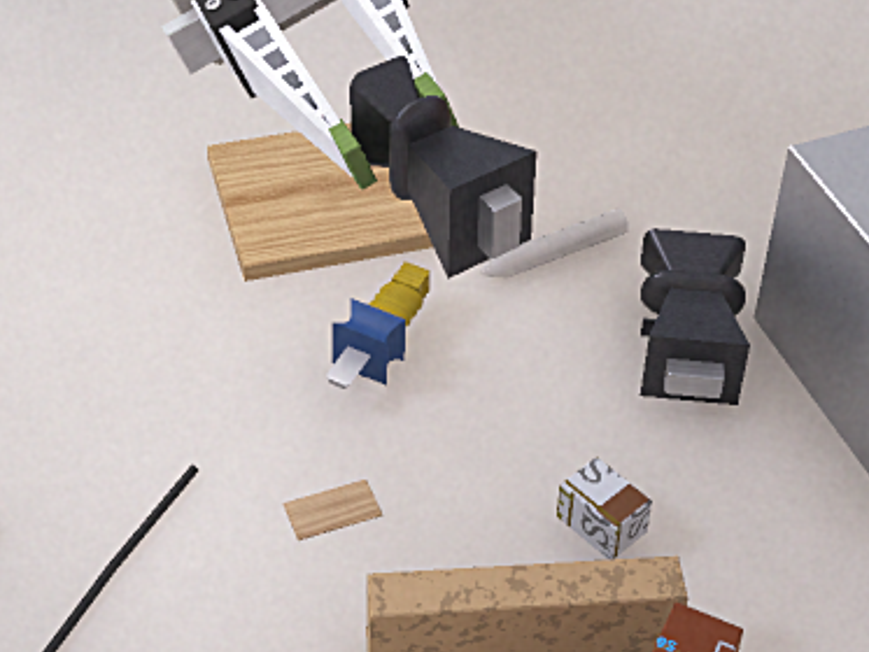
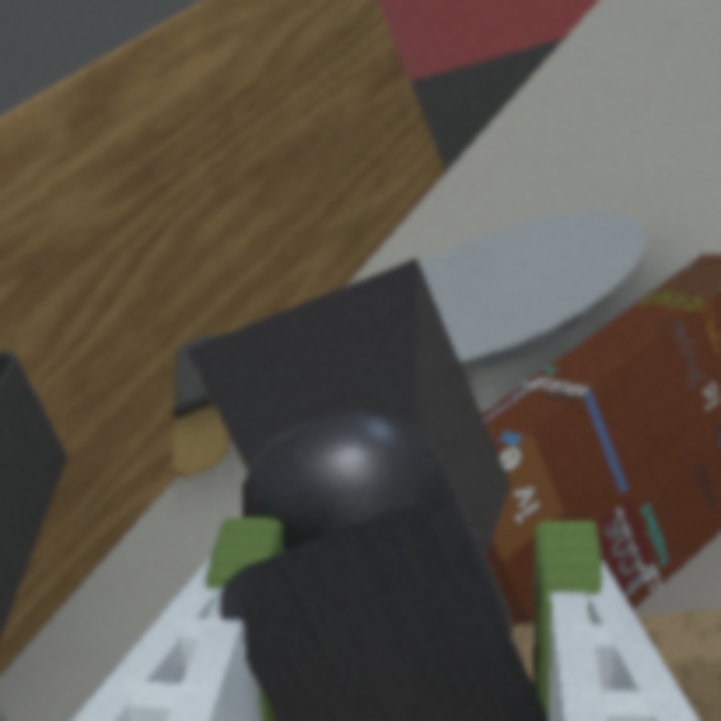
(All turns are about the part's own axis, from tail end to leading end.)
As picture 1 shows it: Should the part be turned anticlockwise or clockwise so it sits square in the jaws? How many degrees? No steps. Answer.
20 degrees anticlockwise

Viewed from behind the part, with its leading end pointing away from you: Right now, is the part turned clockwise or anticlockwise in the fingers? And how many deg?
20 degrees anticlockwise

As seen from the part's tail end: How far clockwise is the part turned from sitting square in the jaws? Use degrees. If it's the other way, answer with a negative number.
-20
